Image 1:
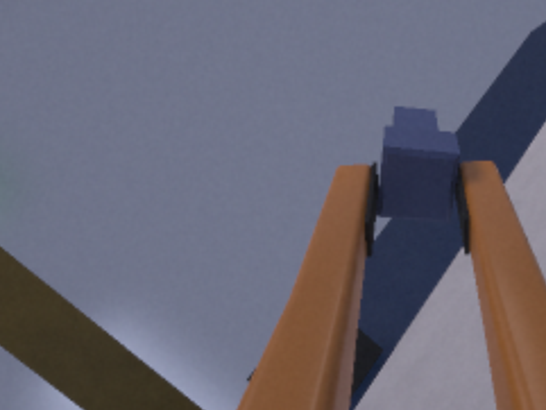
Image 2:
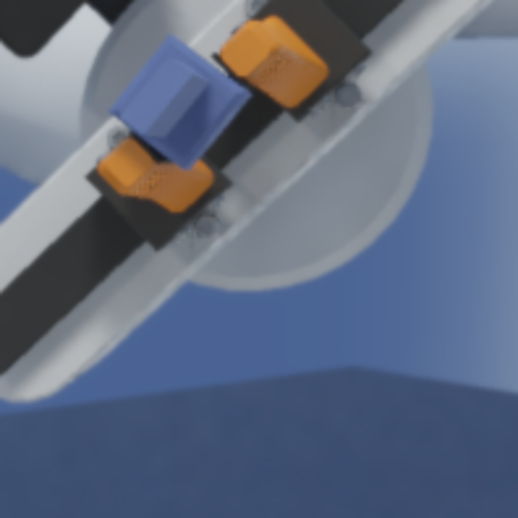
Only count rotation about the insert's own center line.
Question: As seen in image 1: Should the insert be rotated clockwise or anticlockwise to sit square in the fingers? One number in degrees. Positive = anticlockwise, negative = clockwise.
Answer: 8
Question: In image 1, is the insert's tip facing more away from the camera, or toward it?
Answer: away
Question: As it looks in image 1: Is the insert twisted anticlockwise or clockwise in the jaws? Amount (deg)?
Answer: clockwise, 8°
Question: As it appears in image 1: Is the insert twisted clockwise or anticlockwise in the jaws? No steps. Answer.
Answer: clockwise
